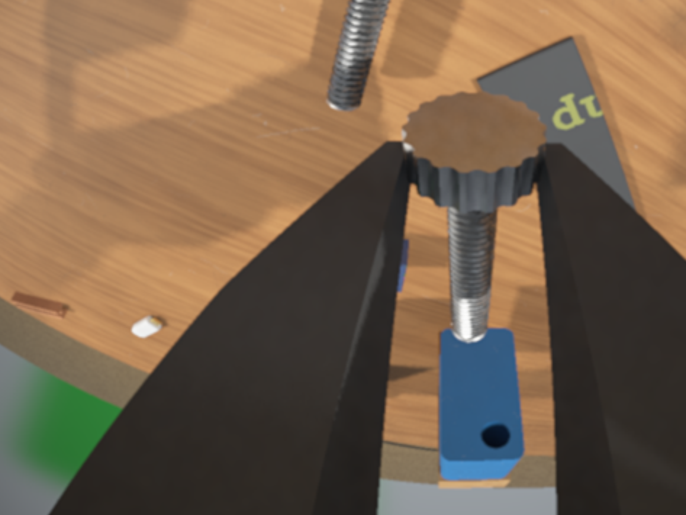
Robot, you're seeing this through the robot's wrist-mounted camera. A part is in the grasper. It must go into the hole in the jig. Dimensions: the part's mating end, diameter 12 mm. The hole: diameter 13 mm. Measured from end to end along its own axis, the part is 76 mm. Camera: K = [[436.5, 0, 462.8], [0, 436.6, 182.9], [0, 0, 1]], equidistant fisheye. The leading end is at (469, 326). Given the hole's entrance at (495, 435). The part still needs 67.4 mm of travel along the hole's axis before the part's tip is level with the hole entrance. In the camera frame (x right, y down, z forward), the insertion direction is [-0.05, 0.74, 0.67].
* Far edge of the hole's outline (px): (498, 421)
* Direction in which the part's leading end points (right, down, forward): [0.00, 0.75, 0.66]
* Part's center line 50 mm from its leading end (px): (472, 220)
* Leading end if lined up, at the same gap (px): (520, 378)
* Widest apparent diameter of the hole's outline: 30 px
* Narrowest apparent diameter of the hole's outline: 27 px
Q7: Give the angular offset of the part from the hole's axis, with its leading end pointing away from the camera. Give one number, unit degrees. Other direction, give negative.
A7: -0.2
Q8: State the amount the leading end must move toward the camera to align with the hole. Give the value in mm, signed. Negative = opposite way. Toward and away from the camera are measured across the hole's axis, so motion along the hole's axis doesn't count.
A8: +14.1
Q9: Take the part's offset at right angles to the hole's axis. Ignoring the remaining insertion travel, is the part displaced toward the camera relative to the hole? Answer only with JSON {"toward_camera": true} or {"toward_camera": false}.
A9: {"toward_camera": false}
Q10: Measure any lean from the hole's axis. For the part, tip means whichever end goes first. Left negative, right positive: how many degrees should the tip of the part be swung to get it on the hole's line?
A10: -2.7°
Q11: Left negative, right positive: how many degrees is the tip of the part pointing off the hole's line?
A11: 2.7°
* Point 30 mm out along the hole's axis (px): (504, 415)
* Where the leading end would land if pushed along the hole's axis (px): (460, 397)
